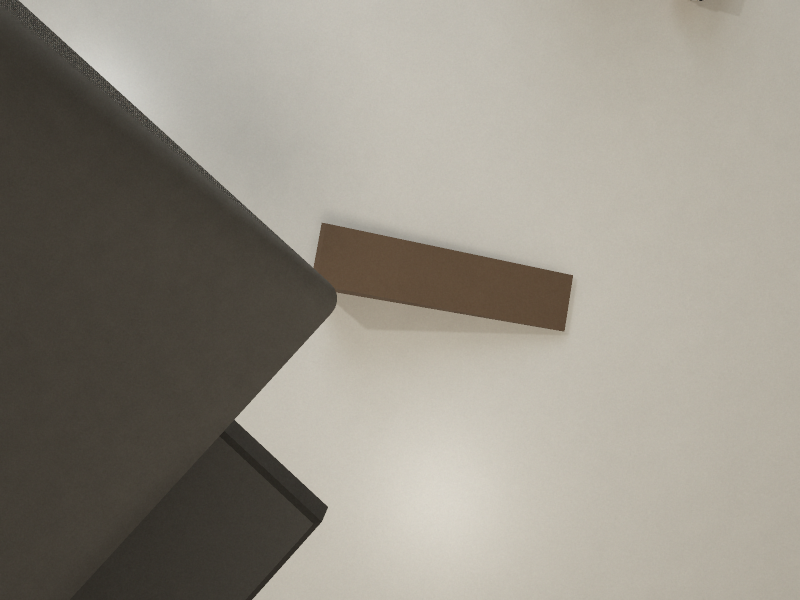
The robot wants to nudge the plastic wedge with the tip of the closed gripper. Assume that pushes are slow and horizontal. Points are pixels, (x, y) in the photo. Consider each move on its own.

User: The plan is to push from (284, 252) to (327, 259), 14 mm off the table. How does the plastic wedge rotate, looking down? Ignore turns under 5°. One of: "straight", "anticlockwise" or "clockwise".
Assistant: straight

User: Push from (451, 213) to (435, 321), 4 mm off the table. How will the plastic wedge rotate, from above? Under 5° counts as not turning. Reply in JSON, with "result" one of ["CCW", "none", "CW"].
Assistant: {"result": "CW"}

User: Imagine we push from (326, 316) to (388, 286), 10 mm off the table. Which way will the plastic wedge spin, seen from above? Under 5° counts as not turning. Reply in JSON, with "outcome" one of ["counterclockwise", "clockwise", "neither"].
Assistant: {"outcome": "clockwise"}

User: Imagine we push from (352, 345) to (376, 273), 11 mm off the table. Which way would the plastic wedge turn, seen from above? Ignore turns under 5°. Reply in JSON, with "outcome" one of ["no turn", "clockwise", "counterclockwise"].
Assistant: {"outcome": "clockwise"}

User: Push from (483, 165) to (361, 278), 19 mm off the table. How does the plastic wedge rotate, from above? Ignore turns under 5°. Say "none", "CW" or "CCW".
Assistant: CCW

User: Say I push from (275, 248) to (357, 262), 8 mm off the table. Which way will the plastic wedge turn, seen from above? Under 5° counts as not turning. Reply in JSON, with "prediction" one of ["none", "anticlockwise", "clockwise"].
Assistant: {"prediction": "none"}

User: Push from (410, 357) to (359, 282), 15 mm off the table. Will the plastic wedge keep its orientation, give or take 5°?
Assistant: No.

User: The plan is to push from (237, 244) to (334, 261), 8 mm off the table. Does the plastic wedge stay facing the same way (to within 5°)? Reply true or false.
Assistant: true

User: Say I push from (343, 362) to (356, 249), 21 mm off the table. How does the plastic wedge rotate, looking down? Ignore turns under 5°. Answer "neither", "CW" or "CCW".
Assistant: CW

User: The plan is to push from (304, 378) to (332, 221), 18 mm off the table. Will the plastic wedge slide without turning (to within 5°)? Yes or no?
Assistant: No
